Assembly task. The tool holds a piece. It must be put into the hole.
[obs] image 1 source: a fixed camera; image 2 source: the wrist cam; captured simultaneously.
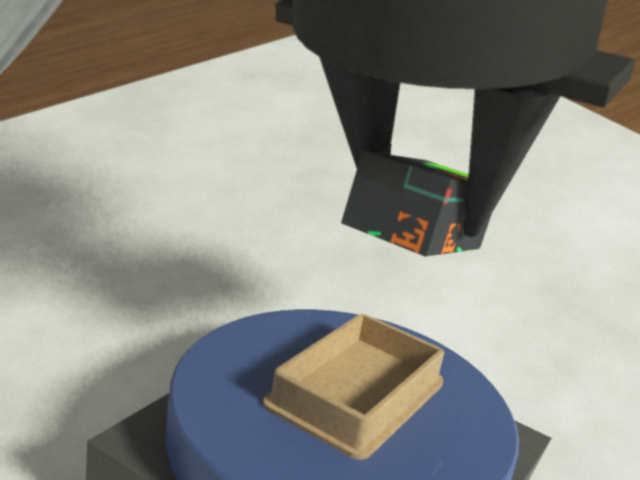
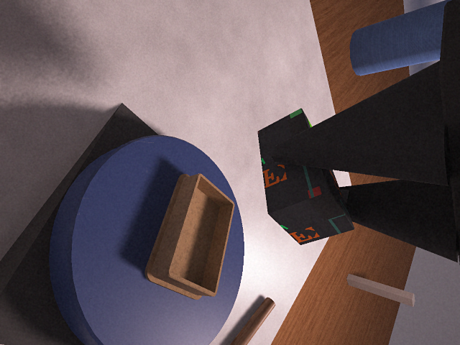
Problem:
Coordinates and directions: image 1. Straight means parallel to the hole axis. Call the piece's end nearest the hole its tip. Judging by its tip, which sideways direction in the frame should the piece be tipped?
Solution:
Right

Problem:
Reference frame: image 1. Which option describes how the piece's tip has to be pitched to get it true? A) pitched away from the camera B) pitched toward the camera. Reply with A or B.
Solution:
A

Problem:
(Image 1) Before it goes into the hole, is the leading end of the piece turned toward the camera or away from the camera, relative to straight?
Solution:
toward

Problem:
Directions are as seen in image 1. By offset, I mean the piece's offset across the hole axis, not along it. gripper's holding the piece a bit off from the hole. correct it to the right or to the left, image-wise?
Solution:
to the left

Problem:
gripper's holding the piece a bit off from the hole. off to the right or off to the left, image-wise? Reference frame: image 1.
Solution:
to the right

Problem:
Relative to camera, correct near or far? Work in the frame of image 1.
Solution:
Near
